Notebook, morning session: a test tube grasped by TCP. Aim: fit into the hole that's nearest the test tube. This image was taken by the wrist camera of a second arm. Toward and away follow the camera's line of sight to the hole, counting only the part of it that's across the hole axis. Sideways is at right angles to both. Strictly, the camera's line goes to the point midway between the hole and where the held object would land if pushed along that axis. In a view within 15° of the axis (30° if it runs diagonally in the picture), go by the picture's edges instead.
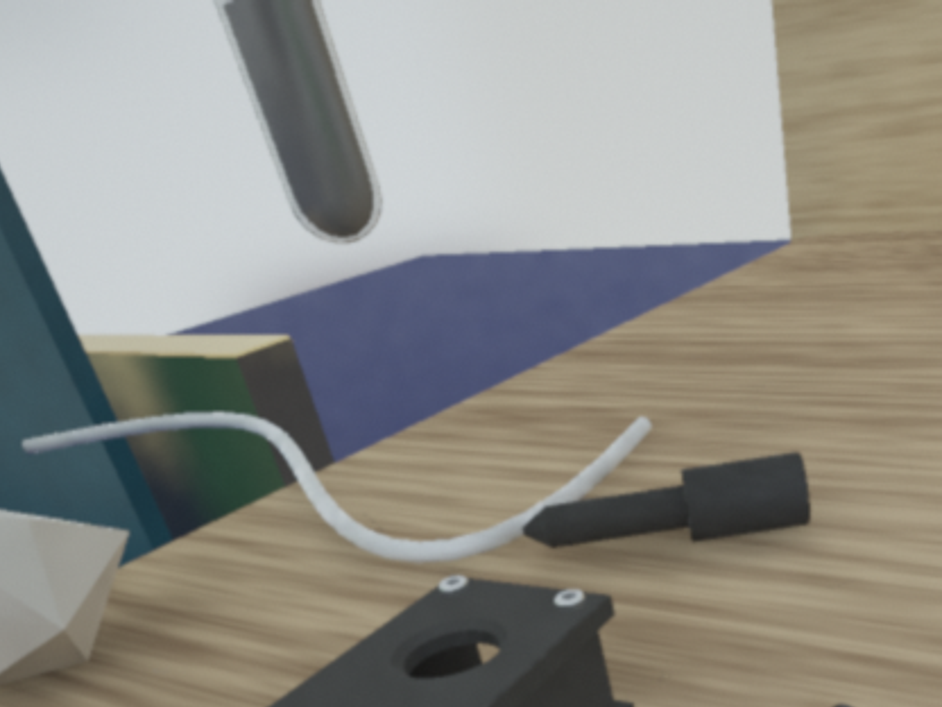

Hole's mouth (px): (449, 647)
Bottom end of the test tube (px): (350, 241)
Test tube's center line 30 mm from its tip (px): (270, 9)
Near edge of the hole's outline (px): (456, 669)
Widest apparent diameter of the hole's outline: 101 px
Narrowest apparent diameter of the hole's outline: 44 px
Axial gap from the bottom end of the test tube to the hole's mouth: 65.6 mm
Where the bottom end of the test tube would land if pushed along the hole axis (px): (463, 612)
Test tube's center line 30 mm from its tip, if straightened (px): (280, 8)

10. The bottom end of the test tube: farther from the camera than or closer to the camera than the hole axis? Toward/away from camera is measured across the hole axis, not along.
Farther

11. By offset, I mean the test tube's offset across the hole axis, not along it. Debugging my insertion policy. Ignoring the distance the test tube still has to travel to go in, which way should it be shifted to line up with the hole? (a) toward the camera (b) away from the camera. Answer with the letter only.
a

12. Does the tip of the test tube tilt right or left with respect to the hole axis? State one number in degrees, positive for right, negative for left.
2.5

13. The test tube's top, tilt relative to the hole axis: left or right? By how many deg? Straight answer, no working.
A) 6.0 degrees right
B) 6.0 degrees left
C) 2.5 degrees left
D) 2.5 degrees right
C
